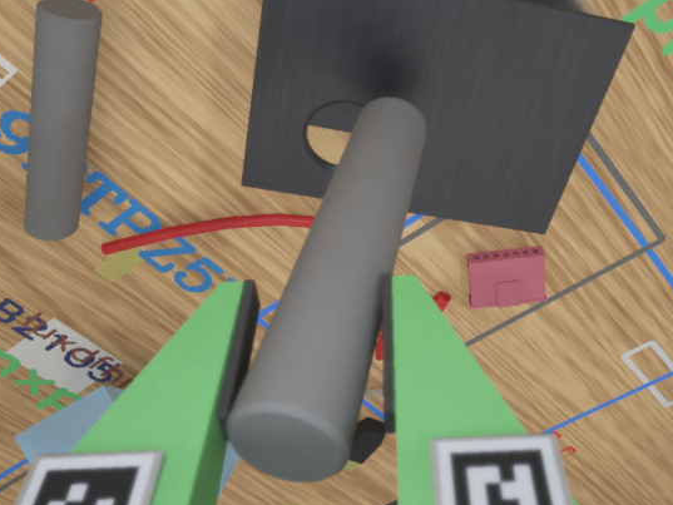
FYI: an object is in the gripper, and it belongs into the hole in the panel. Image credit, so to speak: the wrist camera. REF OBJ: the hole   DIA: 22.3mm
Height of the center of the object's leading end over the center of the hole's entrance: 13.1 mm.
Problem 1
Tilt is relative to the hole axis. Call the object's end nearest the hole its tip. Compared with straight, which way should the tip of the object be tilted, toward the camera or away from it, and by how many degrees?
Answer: Away from the camera, 1.5°

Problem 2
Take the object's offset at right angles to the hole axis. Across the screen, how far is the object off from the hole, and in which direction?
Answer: 13.4 mm to the right

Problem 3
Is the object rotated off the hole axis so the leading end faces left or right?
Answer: right

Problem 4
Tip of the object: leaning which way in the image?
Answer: Right

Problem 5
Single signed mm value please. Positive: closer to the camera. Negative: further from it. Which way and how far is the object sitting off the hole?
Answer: 11.8

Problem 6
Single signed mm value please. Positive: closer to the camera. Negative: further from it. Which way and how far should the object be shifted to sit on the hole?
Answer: -11.8

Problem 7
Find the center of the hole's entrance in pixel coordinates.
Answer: (344, 137)

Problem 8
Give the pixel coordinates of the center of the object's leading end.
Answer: (392, 126)

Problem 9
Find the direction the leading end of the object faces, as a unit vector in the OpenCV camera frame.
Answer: [0.16, -0.52, 0.84]

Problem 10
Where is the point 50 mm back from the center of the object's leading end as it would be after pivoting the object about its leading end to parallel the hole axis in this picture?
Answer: (397, 250)
